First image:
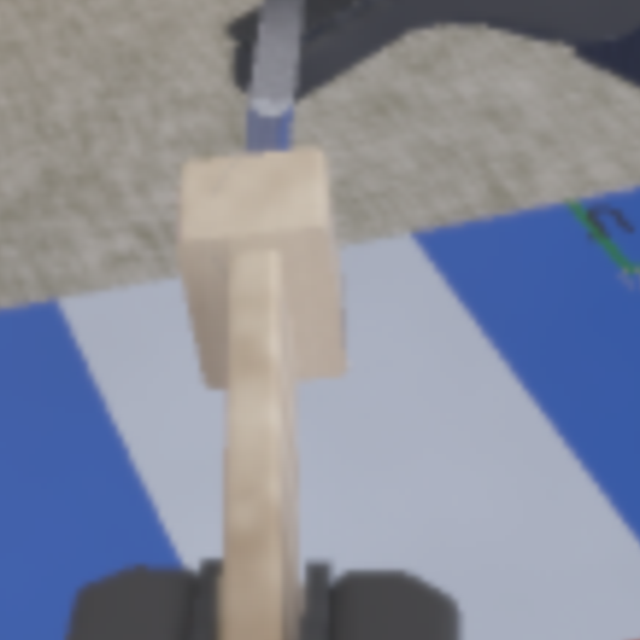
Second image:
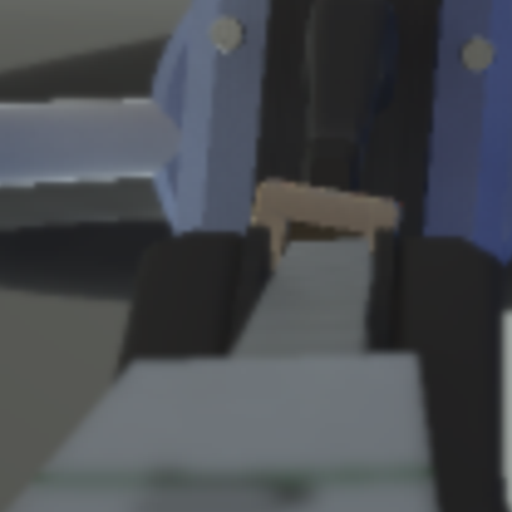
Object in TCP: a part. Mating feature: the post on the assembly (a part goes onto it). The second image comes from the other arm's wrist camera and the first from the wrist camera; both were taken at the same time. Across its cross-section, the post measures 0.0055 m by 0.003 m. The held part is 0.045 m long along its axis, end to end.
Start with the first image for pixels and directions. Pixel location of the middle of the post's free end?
(267, 140)

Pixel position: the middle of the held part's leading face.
(264, 226)

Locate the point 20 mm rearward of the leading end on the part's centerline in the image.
(263, 437)

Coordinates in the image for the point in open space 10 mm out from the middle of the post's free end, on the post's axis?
(258, 224)

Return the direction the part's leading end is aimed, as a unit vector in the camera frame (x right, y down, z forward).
[-0.07, -0.43, 0.90]

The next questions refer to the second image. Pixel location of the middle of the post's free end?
(331, 260)

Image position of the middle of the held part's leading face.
(321, 247)

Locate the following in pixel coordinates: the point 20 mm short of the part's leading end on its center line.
(330, 235)

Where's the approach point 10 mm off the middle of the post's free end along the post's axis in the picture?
(335, 244)

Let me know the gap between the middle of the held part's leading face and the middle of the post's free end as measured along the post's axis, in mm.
12

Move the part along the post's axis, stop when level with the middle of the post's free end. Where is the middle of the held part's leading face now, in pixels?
(315, 266)

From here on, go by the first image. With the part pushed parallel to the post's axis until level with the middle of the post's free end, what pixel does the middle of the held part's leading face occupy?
(275, 127)

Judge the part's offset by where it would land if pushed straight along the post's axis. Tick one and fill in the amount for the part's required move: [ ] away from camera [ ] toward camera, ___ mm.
Away from camera, 1 mm

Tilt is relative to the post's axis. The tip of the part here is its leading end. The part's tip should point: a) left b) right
b

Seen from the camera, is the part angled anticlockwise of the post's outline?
Yes

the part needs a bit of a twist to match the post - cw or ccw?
cw

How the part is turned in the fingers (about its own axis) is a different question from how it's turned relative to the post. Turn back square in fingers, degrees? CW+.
+5°

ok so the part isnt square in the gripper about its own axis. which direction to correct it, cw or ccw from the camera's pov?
cw
